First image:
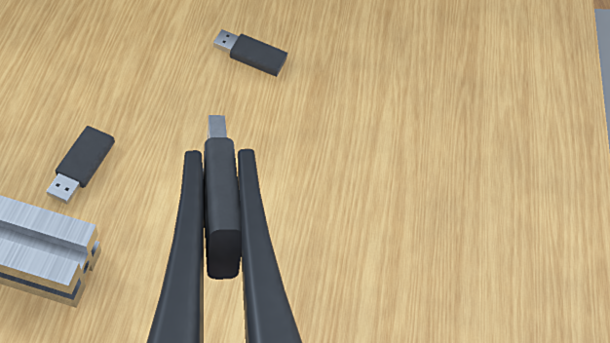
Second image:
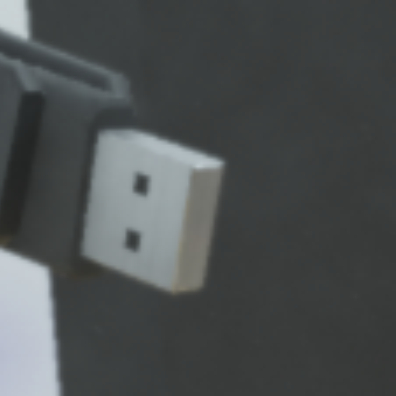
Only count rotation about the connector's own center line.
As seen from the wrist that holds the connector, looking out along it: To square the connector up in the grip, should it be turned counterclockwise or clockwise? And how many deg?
Counterclockwise, 5°

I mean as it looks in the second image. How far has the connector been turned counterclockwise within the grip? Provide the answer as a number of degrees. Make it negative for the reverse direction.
5

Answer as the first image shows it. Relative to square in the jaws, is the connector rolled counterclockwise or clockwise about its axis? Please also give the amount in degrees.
Clockwise, 5°
